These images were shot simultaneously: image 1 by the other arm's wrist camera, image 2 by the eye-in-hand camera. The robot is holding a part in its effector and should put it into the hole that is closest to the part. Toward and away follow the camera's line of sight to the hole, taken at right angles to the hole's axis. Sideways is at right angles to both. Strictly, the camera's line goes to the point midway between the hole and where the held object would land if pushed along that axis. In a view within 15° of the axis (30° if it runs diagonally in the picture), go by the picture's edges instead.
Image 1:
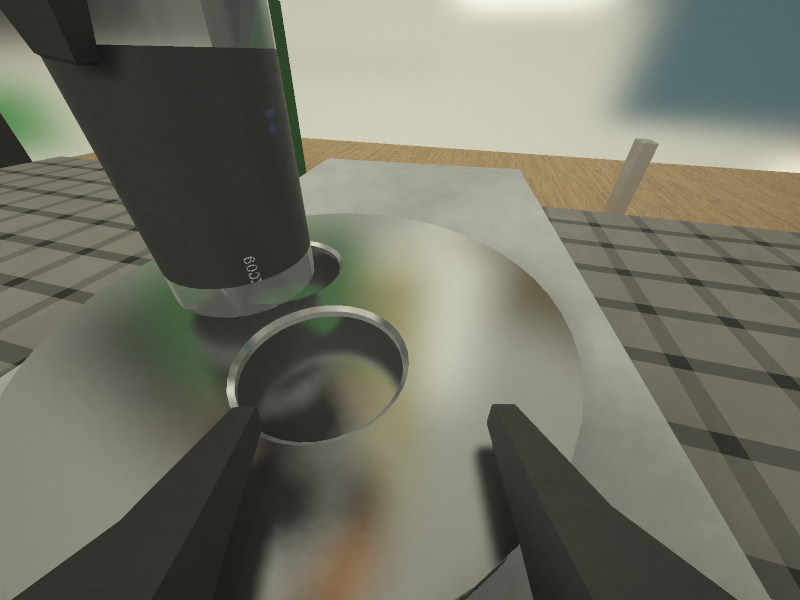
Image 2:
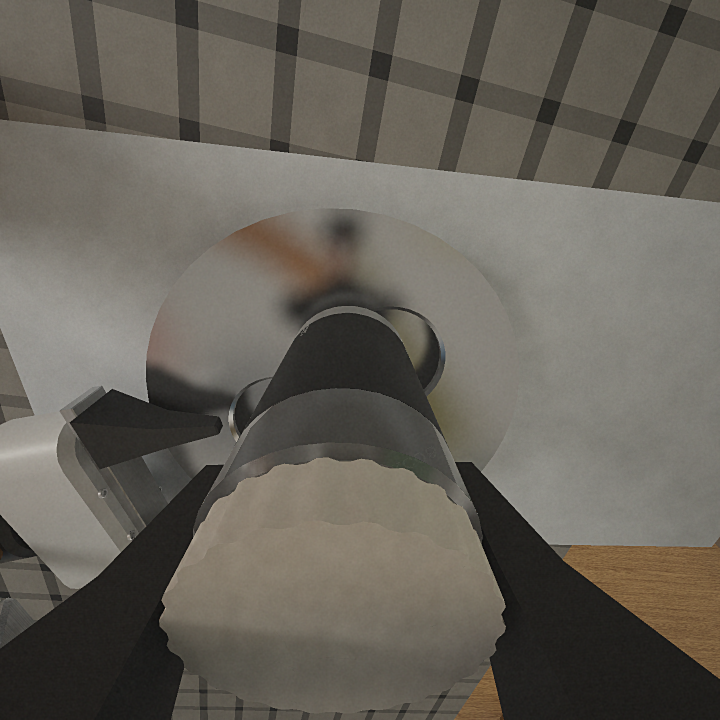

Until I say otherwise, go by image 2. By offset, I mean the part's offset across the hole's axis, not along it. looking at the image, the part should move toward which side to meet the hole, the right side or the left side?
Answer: the right side

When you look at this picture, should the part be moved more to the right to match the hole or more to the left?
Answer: right

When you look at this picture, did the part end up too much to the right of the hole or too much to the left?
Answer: left

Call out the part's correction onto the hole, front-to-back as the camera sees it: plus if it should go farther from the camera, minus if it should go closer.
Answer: +9.9 mm

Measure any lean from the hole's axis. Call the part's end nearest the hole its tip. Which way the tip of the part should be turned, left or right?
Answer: It should be turned to the left.
